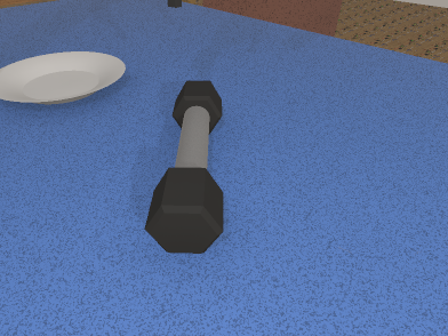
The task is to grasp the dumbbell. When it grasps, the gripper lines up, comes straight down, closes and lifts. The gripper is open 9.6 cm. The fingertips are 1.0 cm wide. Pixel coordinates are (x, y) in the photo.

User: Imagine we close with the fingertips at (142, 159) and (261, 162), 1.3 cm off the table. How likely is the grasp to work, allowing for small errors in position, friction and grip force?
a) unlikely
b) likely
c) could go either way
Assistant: b
